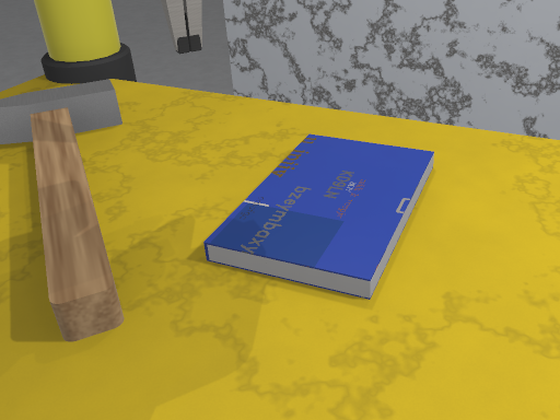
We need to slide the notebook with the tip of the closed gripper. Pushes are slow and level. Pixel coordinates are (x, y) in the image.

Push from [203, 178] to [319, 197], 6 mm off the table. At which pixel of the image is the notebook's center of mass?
[333, 199]

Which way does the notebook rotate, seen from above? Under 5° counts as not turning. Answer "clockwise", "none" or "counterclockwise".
none
